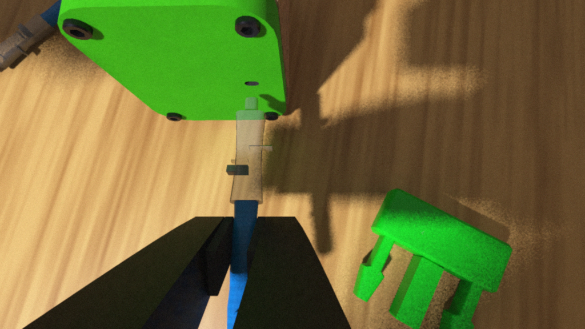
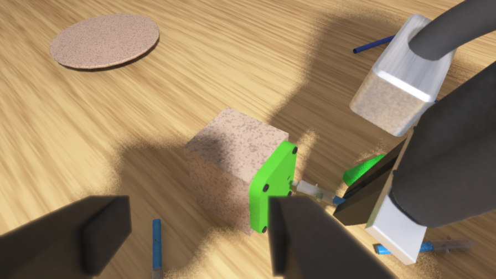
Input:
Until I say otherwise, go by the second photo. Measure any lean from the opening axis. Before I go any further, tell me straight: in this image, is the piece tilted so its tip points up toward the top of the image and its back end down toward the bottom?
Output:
No

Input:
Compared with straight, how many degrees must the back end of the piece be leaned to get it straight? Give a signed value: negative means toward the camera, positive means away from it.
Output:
+6.1°

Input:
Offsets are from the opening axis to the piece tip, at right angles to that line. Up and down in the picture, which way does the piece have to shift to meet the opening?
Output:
Up

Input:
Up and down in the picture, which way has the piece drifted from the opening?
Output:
Down

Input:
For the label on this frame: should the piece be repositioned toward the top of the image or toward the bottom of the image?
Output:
Top

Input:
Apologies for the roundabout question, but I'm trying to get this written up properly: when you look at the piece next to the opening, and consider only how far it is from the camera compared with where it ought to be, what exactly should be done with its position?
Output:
Move it closer to the camera

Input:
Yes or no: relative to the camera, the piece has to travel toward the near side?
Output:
Yes
